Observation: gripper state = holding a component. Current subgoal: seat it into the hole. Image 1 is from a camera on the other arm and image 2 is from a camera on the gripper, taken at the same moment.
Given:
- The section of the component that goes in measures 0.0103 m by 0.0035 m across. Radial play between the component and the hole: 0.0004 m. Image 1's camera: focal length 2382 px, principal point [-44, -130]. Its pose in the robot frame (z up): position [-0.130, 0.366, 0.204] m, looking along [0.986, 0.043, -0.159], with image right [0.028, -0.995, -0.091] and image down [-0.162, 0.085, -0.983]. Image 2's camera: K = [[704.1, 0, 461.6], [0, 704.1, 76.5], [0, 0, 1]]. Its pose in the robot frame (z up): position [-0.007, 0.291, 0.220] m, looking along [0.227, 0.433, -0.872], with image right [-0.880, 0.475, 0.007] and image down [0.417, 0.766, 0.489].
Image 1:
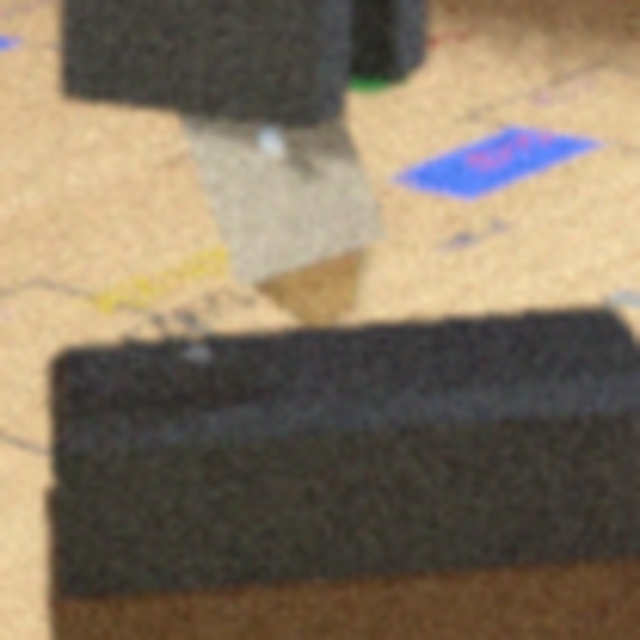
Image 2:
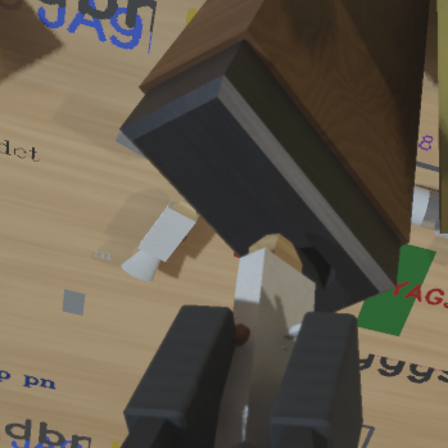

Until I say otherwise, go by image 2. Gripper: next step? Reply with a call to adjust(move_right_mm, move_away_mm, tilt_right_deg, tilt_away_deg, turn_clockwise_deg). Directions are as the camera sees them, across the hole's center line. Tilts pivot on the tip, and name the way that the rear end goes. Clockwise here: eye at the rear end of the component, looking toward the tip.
adjust(6.6, 8.7, -10, -11, 0)
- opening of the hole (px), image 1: [202, 378]
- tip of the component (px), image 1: [332, 316]
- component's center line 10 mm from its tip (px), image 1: [292, 204]
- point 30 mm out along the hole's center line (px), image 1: [174, 24]
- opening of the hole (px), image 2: [316, 265]
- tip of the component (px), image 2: [281, 240]
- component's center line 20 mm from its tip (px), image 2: [270, 361]
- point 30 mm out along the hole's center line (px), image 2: [278, 423]
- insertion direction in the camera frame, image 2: [-0.01, -0.49, 0.87]
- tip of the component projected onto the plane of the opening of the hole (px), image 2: [288, 219]
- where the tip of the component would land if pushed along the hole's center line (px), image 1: [336, 376]
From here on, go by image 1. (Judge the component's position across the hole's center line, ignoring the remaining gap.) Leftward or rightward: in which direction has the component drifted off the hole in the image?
Rightward
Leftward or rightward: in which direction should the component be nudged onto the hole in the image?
Leftward
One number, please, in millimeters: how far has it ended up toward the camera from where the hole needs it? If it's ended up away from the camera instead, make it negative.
+0.9 mm
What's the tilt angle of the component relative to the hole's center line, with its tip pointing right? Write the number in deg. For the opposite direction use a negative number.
+15
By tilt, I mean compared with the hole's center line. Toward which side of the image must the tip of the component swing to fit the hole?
Left
